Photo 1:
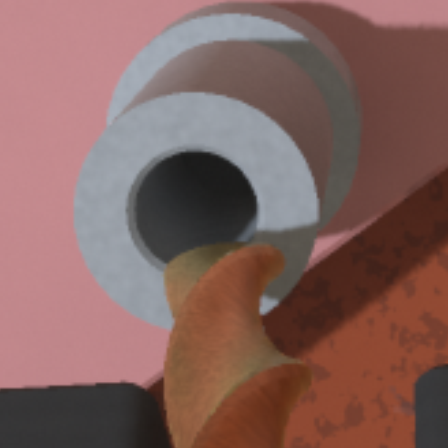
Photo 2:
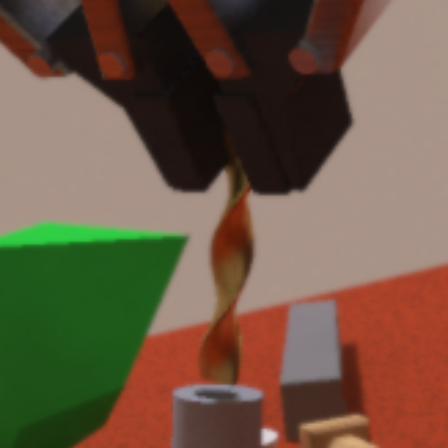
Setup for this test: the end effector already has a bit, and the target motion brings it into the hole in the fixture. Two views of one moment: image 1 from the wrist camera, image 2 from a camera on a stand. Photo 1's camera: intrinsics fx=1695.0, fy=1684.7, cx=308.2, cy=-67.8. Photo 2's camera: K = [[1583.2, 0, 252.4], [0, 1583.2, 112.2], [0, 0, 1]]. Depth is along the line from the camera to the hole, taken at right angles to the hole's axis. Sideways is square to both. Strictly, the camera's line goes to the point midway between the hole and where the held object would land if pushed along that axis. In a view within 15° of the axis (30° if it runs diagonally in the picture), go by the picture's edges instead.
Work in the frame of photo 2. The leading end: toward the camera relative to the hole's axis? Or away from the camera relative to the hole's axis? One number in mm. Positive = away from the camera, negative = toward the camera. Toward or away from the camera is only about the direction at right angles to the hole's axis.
-3

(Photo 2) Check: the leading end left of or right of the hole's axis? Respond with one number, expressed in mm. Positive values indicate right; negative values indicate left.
0

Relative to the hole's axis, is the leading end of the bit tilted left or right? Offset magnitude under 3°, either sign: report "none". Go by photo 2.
left

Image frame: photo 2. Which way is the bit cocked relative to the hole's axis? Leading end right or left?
left

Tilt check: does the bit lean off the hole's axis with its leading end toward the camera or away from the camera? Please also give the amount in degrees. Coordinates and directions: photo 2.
away, 7°

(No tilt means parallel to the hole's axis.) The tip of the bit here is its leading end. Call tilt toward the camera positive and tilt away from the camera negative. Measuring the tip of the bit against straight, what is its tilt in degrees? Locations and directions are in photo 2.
-7°
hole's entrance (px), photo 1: [195, 213]
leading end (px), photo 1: [224, 269]
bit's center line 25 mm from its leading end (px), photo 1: [244, 435]
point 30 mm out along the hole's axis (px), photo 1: [115, 375]
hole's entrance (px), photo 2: [218, 393]
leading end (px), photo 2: [217, 379]
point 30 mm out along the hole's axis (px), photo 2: [221, 219]
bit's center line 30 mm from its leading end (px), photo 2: [236, 207]
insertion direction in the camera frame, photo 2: [-0.02, 1.00, 0.03]
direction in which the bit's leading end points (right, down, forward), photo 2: [-0.11, 0.98, 0.14]
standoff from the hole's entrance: 3 mm
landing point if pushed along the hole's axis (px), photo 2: [217, 397]
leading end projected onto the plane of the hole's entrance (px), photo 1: [229, 255]

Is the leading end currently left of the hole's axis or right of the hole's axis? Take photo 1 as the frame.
right

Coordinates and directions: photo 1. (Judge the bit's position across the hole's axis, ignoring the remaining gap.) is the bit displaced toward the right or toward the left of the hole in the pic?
toward the right
